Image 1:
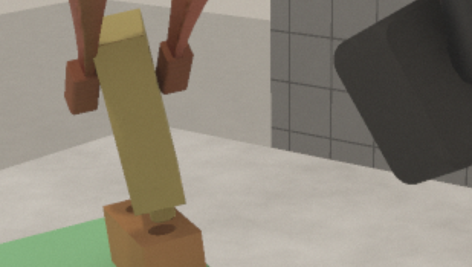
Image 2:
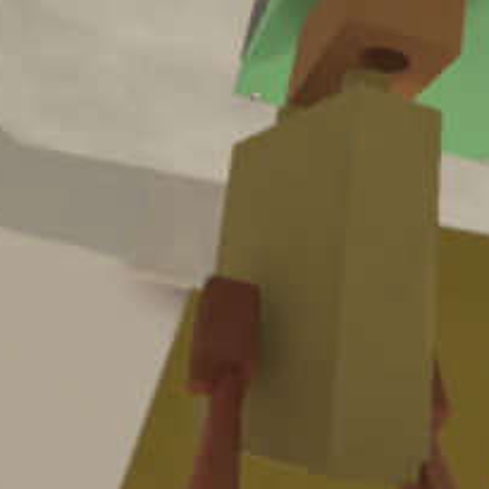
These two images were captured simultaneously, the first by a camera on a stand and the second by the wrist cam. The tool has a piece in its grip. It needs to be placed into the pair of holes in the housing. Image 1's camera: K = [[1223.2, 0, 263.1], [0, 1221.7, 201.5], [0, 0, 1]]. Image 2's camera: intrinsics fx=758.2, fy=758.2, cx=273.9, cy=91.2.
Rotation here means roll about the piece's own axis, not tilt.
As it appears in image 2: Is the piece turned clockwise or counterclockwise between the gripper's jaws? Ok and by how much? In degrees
17° clockwise
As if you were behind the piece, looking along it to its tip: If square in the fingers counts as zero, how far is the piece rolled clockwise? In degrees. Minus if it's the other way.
17
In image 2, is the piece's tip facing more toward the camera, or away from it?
away
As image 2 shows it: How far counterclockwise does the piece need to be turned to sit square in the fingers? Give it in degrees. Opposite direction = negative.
17
